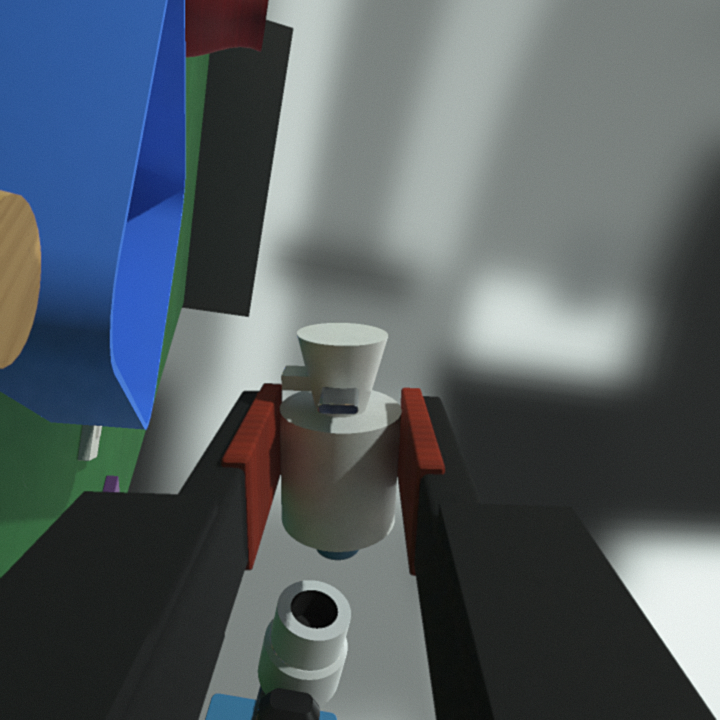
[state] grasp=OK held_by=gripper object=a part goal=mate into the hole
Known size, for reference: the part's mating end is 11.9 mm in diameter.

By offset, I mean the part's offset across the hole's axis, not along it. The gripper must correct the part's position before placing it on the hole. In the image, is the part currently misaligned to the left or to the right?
To the right
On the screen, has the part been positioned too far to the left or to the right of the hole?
It has been positioned too far to the right.
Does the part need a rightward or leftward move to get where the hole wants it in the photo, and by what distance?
Leftward, 1.9 mm
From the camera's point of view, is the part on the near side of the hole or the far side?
The far side.
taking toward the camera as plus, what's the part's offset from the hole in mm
-3.8 mm
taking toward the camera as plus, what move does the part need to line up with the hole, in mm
+3.8 mm
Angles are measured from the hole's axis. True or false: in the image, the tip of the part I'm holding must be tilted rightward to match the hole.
False
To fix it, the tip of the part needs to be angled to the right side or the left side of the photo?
It needs to be angled to the left side.
